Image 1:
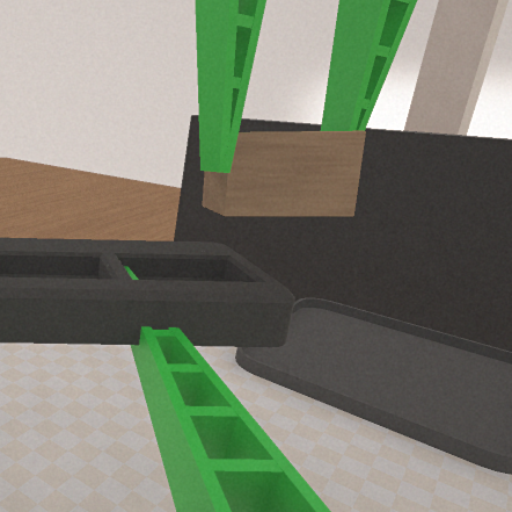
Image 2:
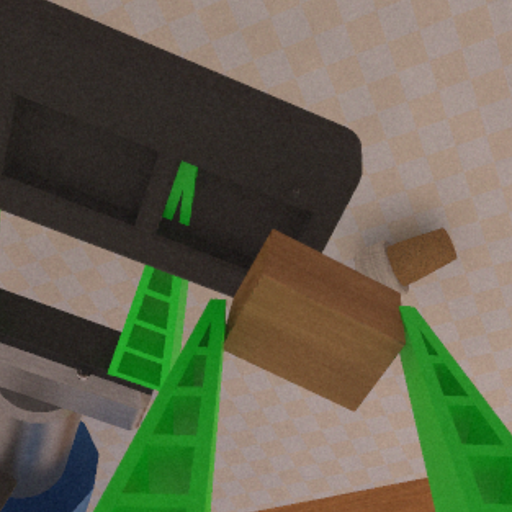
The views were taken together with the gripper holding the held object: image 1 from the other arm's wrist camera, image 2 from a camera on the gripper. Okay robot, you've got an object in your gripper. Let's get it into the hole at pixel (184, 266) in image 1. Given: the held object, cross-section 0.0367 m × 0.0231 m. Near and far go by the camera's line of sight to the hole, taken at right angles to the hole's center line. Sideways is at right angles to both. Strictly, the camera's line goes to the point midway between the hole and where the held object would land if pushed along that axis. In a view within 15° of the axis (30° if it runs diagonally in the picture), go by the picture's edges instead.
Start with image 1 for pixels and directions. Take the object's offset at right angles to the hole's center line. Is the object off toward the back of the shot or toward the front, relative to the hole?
Toward the back
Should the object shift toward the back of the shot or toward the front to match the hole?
Toward the front
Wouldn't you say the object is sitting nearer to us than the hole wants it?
No
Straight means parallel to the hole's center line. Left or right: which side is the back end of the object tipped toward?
Left
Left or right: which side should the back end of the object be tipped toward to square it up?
Right
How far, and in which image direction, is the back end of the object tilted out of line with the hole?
3.7° to the left
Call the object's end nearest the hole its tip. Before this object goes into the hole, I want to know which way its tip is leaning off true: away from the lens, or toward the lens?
Toward the lens
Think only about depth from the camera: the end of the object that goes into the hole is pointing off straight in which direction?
Toward the camera
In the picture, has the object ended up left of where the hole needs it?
No
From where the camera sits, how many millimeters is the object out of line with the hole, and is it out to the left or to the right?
22.9 mm, to the right
